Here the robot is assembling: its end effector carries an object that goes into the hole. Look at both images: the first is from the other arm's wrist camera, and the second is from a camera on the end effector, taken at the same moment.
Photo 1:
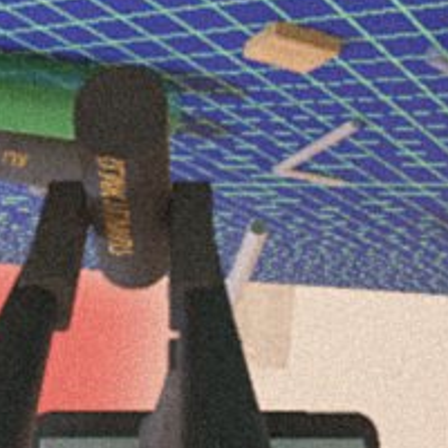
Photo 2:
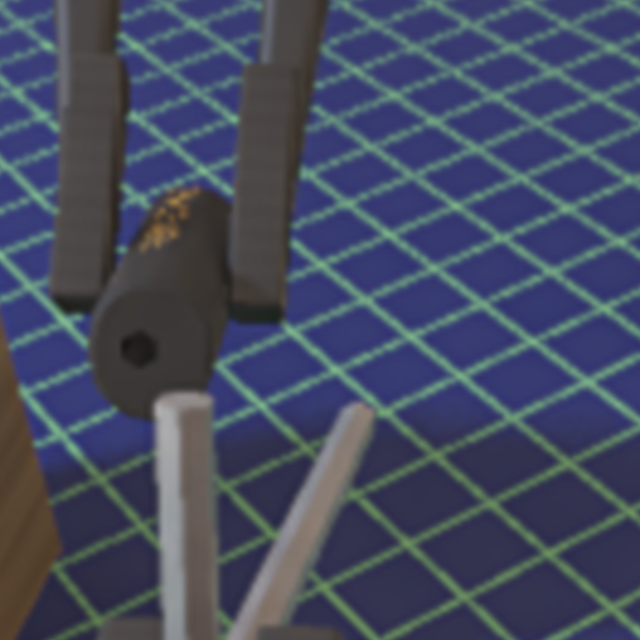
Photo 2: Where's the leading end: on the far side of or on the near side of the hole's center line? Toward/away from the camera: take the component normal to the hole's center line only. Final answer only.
far side
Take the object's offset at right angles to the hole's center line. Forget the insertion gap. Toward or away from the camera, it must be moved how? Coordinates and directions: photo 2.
Toward the camera
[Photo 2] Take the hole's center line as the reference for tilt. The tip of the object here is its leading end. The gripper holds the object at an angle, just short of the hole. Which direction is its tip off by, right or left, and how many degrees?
Right, 7 degrees
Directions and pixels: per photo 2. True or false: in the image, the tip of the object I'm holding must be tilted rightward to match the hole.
False
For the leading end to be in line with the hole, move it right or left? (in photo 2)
left
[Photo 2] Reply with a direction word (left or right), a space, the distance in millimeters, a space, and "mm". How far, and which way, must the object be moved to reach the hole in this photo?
left 25.9 mm
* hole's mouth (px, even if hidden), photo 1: (129, 252)
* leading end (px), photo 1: (258, 227)
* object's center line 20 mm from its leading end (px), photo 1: (241, 271)
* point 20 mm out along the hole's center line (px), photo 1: (134, 294)
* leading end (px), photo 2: (359, 418)
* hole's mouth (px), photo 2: (139, 349)
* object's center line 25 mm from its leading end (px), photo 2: (321, 496)
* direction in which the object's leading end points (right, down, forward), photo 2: [0.16, -0.30, 0.94]
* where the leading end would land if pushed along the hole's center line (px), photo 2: (359, 413)
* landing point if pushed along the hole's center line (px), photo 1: (259, 222)
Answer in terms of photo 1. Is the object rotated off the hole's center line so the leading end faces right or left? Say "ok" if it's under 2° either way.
right
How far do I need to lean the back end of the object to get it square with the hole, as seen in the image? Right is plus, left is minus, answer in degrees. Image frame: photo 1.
7°
